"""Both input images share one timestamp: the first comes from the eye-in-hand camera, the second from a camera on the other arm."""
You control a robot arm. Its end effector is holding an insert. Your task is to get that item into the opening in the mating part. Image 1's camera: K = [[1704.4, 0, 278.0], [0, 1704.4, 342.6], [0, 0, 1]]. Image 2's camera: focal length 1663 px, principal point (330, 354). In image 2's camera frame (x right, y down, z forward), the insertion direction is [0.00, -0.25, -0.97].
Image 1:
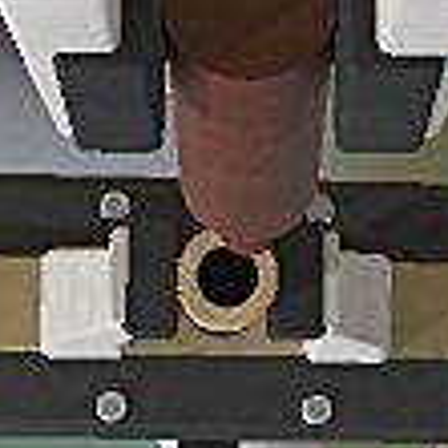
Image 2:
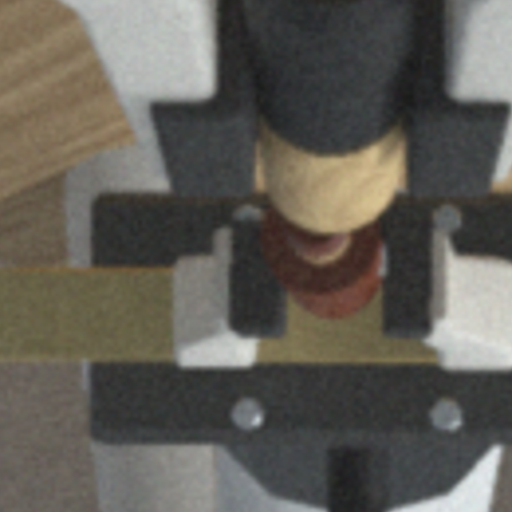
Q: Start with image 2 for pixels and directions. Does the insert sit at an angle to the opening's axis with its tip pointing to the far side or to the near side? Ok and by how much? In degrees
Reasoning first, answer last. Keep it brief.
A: Tip at (313, 215)
50 mm back along its center line: (331, 266)
If it were straight, that would be at (317, 347)
The difference has a component of 78.5 px to the far side
At about 7.53 px/mm, that's 78.5 / 7.53 = 10.4 mm
Its rear end leans asin(10.4 / 50) = 12° that way, so its tip points to the near side
=> Near side, 12°

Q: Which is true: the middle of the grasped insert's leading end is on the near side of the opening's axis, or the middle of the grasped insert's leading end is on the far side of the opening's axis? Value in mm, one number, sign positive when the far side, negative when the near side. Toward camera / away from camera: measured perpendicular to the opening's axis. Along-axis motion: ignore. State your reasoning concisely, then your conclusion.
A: Tip at (313, 215), opening at (330, 167)
Gap along the axis ≈ 22.4 mm
Pushed straight in, it lands at (311, 127)
Its miss has a component of 39.6 px to the far side
Scale that way ≈ 11.04 px/mm
Offset = 39.6 / 11.04 = 3.6 mm
=> 3.6

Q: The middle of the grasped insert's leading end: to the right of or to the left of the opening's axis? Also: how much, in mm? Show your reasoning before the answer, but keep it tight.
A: Tip at (313, 215), opening at (330, 167)
Gap along the axis ≈ 22.4 mm
Pushed straight in, it lands at (311, 127)
Its miss has a component of 19.2 px left
Scale that way ≈ 11.8 px/mm
Offset = 19.2 / 11.8 = 1.6 mm
=> Left, 1.6 mm

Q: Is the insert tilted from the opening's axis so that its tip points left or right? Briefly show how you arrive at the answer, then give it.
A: Tip at (313, 215)
50 mm back along its center line: (331, 266)
If it were straight, that would be at (317, 347)
The difference has a component of 15.7 px right
At about 7.84 px/mm, that's 15.7 / 7.84 = 2.0 mm
Its rear end leans asin(2.0 / 50) = 2° that way, so its tip points left
=> Left
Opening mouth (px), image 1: (227, 276)
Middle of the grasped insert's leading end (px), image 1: (249, 227)
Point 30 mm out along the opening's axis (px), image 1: (234, 255)
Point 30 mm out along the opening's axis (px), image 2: (330, 274)
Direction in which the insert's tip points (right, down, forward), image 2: [-0.04, -0.05, -1.00]
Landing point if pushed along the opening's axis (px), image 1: (242, 246)

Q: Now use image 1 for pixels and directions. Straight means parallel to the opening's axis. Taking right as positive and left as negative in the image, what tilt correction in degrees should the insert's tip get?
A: -2°
